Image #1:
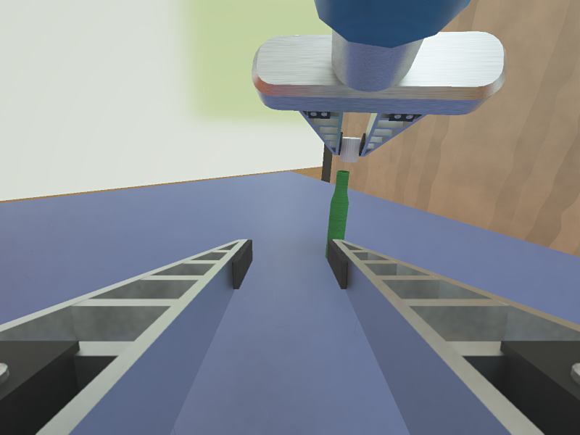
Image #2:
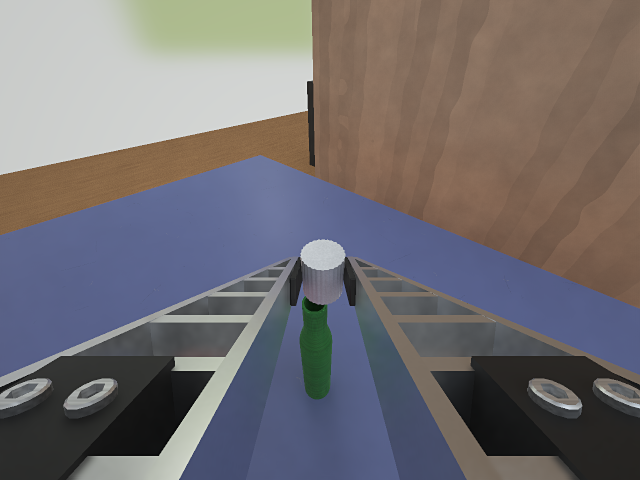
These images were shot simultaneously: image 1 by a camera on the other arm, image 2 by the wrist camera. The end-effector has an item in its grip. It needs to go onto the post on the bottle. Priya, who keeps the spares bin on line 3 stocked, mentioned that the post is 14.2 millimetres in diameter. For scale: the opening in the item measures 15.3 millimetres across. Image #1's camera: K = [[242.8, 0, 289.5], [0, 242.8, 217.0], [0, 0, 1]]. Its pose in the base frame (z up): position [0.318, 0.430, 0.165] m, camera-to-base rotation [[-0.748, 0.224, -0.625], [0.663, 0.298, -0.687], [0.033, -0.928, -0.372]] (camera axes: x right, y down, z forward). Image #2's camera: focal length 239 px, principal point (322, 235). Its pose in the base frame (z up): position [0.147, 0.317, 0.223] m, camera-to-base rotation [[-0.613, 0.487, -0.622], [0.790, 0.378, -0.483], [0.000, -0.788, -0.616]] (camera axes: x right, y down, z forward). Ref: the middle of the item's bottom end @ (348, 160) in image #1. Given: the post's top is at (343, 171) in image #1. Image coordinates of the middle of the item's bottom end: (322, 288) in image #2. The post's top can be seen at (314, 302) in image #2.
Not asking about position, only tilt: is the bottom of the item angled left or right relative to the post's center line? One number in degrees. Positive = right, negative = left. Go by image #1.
0
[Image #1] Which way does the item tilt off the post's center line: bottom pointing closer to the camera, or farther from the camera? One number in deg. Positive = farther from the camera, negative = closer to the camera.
1
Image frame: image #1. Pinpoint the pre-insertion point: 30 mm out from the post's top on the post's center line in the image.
(346, 144)
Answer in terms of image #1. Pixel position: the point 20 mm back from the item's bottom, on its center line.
(350, 142)
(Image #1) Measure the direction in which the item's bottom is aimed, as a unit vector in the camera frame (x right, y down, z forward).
[-0.03, 0.92, 0.39]
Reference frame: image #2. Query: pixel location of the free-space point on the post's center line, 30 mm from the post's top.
(313, 263)
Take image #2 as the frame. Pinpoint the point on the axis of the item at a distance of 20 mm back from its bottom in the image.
(322, 260)
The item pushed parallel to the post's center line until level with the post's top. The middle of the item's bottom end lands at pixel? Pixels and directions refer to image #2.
(322, 302)
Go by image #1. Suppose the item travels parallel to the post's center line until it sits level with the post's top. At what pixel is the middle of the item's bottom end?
(347, 171)
